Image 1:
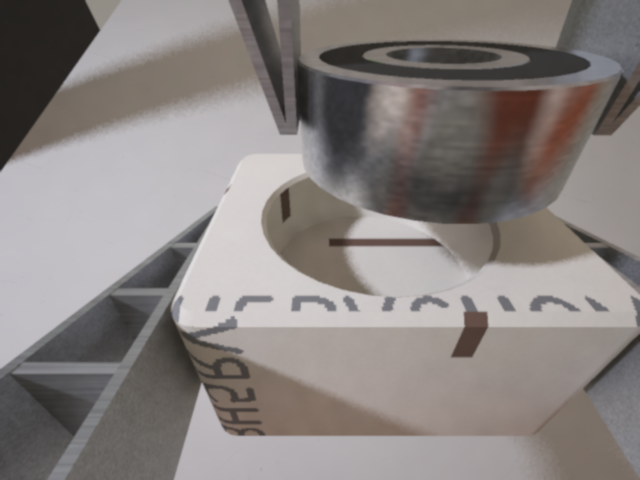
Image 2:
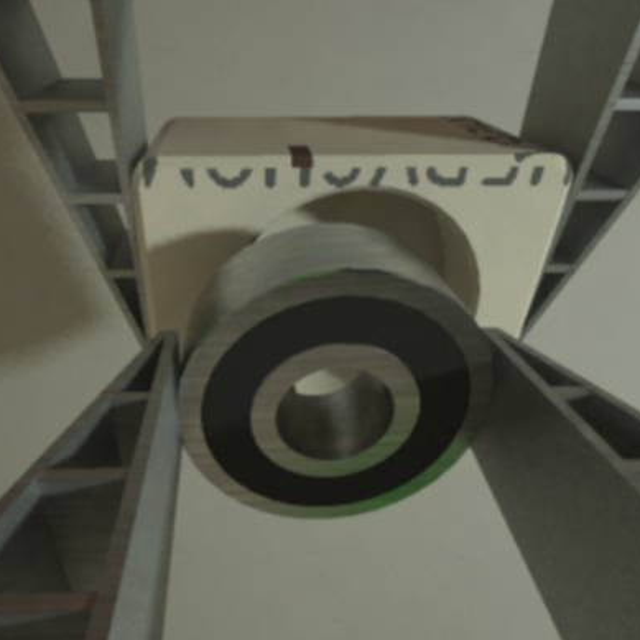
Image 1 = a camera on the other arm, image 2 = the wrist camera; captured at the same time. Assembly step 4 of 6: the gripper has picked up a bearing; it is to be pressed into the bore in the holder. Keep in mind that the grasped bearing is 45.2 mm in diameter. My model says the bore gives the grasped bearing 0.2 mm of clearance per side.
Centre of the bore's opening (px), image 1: [375, 211]
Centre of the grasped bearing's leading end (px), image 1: [422, 155]
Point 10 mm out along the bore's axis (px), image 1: [381, 166]
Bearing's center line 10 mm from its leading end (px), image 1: [433, 99]
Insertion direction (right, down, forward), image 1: [0.00, 0.79, 0.61]
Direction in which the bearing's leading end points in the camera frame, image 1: [0.02, 0.79, 0.61]
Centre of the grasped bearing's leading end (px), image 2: [318, 354]
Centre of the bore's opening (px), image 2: [350, 316]
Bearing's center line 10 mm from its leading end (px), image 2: [327, 389]
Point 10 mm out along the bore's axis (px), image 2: [361, 344]
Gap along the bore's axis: 11.7 mm
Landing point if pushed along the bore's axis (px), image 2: [309, 321]
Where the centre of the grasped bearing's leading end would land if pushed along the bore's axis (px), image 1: [411, 208]
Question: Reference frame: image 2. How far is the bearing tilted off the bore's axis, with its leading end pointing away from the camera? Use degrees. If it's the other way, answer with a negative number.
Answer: -1
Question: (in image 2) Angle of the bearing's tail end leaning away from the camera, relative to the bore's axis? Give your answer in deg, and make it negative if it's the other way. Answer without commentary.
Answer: 1
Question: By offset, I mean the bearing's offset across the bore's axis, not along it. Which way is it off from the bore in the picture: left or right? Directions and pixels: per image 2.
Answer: Left
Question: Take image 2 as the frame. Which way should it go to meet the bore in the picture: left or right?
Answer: Right
